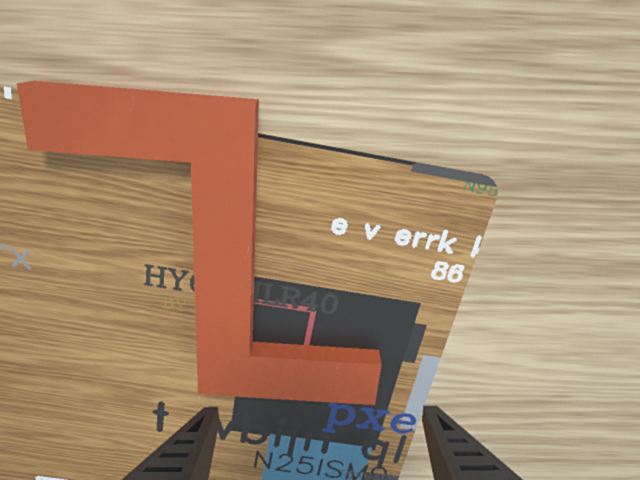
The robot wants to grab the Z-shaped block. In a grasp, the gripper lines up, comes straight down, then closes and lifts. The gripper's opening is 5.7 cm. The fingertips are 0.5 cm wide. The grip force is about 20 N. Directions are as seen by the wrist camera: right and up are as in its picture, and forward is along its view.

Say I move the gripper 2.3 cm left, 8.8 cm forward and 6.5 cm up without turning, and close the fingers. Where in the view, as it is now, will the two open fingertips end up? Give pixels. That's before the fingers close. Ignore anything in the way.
(210, 205) and (331, 204)

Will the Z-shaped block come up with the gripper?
No.

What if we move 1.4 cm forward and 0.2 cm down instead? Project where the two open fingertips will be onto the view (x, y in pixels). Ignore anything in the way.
(228, 405) and (412, 403)

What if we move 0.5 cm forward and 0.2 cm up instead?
(222, 400) and (418, 399)

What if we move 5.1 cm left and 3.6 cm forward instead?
(99, 375) and (258, 375)

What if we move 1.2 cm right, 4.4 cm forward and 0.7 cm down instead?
(277, 388) and (429, 387)

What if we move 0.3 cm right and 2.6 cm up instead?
(229, 322) and (432, 321)

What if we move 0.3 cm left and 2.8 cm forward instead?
(228, 383) and (396, 382)

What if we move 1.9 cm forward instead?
(231, 391) and (409, 390)

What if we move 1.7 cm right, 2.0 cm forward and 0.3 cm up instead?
(284, 380) and (461, 379)
